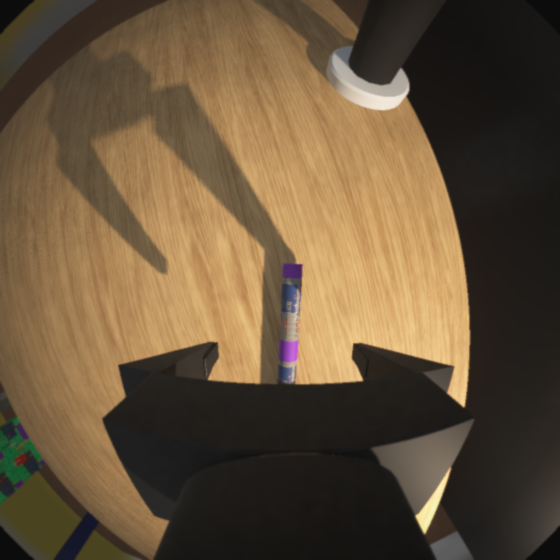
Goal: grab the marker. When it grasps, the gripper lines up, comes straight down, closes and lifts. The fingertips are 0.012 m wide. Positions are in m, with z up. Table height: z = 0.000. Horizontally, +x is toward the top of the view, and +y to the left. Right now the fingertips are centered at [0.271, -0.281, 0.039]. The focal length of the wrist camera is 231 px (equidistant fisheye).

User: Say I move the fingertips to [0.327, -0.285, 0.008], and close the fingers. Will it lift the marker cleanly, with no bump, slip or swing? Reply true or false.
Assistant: true
